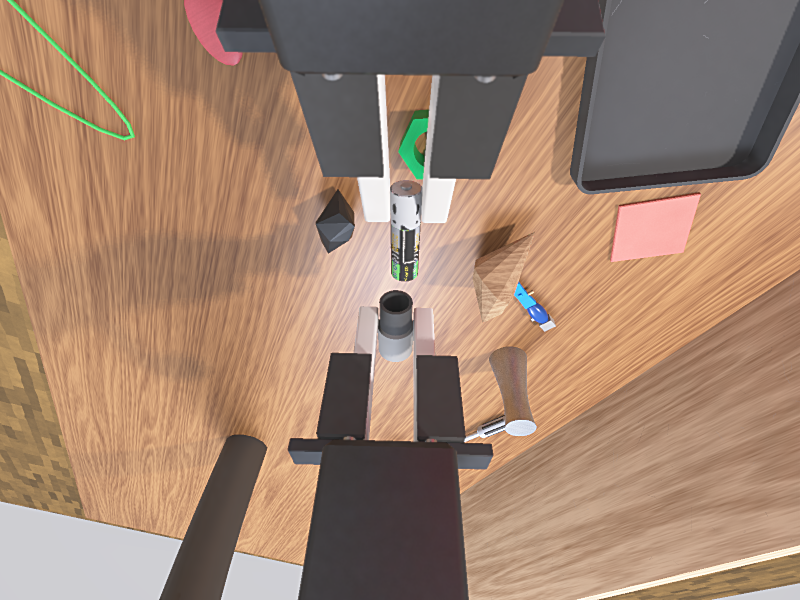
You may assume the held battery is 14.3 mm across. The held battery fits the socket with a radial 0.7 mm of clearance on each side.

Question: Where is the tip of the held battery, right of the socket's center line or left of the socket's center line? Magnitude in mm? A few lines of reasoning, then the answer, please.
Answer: Tip at x=404, y=272, socket at x=396, y=302
Gap along the axis ≈ 22.7 mm
Pushed straight in, it lands at x=403, y=302
Its miss has a component of 7.6 px right
Scale that way ≈ 1.74 px/mm
Offset = 7.6 / 1.74 = 4.4 mm
=> right, 4.4 mm
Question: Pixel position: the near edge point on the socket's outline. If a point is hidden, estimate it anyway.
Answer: x=395, y=312
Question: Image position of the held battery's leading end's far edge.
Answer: x=404, y=264
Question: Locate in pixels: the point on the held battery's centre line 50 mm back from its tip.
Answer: x=406, y=187
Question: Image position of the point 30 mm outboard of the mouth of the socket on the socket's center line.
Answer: x=396, y=262
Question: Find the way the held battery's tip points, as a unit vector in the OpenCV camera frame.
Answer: [-0.01, 0.69, 0.73]
